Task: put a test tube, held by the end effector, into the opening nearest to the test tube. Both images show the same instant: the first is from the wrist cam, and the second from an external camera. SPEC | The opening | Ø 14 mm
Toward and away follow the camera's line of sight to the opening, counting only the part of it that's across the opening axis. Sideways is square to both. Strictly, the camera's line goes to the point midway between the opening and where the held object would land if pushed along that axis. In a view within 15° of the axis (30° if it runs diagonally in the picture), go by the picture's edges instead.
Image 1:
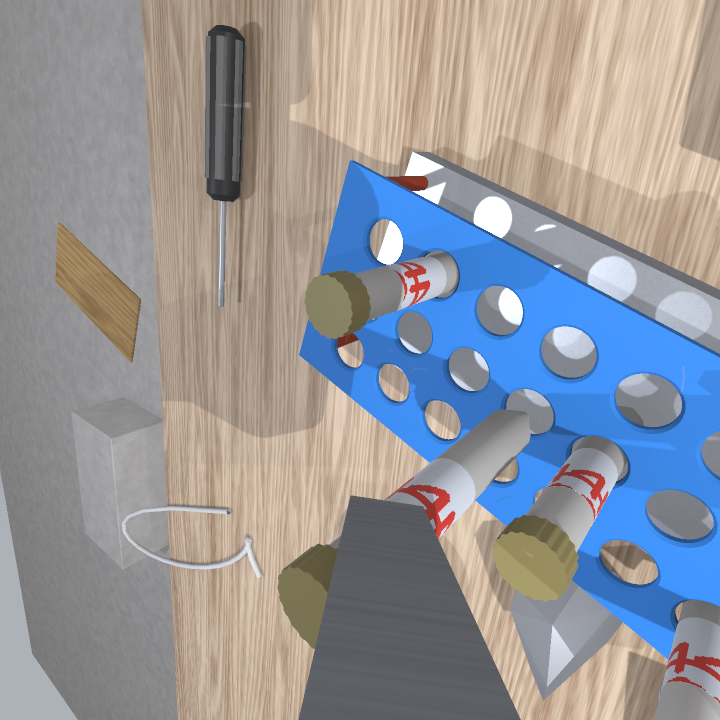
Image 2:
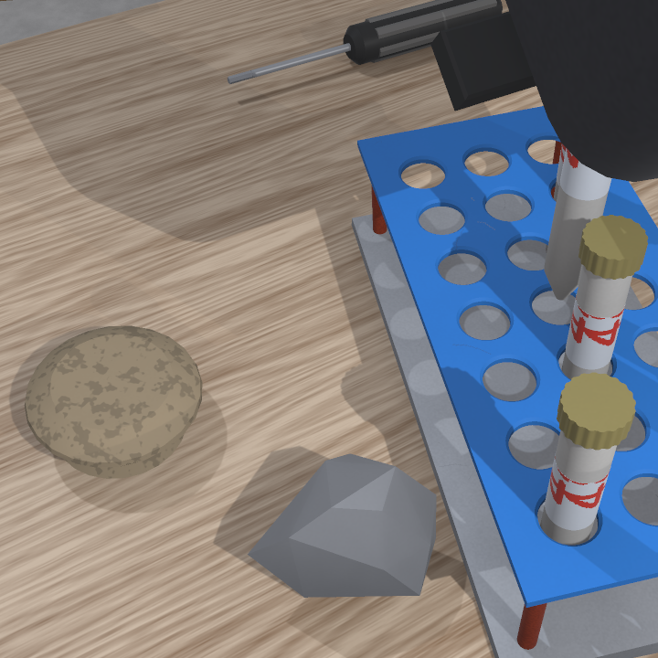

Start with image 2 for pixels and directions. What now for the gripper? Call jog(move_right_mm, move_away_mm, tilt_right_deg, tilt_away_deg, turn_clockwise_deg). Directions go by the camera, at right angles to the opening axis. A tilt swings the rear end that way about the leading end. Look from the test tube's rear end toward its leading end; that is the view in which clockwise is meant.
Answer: jog(-0.4, -0.3, -1, 0, 0)
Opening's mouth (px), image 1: x=526, y=413
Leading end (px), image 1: x=523, y=416
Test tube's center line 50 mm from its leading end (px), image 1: x=425, y=506
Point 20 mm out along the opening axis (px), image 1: x=495, y=443
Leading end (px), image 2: x=560, y=296
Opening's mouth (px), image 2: x=557, y=303
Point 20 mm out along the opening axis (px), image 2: x=567, y=252
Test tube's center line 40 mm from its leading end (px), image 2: x=584, y=185
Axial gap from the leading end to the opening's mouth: 3 mm
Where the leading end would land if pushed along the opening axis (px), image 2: x=559, y=303
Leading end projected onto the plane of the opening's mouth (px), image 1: x=527, y=412
